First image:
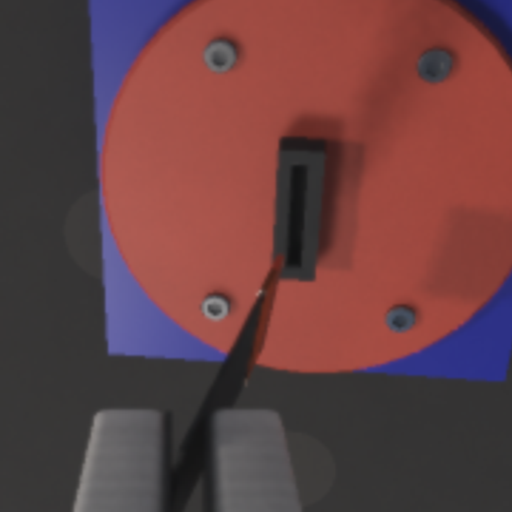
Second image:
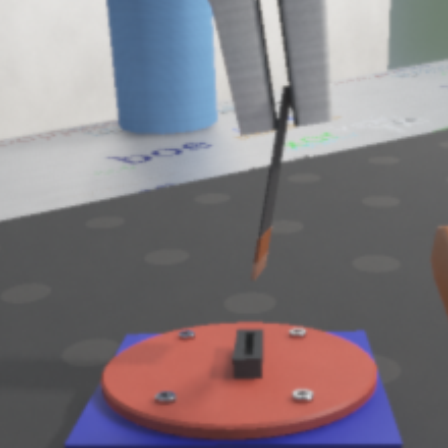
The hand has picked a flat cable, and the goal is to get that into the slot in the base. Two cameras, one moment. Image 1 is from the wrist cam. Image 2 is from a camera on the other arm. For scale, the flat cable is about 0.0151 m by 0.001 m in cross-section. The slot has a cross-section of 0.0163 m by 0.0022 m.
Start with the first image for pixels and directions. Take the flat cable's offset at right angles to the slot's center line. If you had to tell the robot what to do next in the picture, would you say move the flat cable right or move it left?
I'd say move it right.
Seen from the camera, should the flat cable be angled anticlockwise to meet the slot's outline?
Yes
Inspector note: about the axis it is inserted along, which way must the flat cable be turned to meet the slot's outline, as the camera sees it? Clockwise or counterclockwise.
counterclockwise
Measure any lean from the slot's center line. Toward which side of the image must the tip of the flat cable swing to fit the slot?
Left
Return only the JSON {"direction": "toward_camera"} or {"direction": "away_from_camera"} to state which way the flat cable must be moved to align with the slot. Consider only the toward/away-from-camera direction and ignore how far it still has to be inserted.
{"direction": "toward_camera"}
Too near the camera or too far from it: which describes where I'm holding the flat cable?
Too far from it.
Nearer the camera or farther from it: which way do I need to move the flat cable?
Nearer the camera.
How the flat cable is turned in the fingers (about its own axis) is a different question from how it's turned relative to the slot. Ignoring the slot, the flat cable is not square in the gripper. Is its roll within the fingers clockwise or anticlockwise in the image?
Clockwise
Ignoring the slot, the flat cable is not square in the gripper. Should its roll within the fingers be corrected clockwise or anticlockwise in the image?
Anticlockwise
